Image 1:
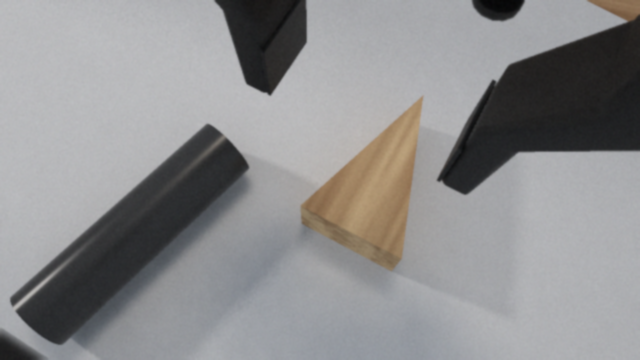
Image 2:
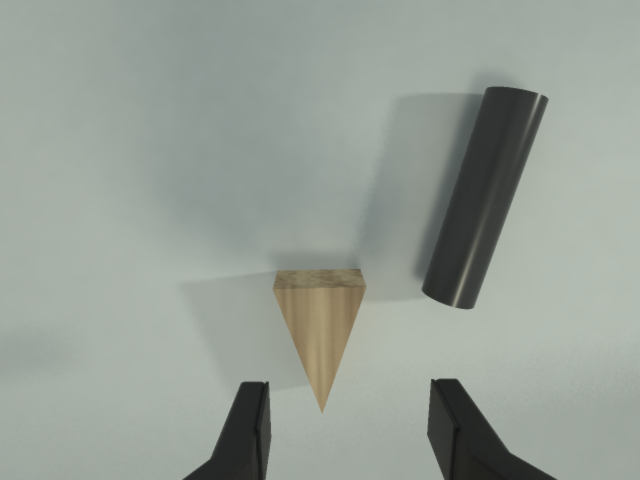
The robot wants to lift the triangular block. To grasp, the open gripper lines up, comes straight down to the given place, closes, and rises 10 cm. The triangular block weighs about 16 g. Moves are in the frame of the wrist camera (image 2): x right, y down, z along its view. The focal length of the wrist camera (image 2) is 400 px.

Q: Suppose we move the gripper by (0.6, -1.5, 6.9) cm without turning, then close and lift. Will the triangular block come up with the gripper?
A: No.

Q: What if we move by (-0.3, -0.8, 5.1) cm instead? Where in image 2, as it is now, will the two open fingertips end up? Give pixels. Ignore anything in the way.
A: (278, 339) and (388, 337)
